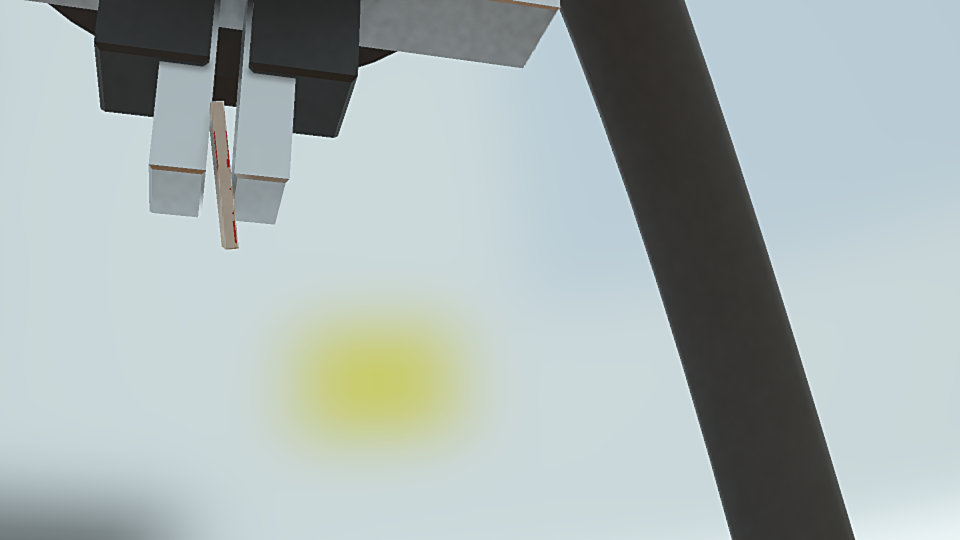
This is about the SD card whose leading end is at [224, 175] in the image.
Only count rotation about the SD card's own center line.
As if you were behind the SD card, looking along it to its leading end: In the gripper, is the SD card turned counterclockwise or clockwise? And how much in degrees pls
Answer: Clockwise, 10.7°

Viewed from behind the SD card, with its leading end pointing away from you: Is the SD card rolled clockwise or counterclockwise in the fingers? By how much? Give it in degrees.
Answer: Clockwise, 10.7°

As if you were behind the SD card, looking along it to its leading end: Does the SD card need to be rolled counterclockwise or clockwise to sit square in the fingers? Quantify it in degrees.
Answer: Counterclockwise, 10.7°

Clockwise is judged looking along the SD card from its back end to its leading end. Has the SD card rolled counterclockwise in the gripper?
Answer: No
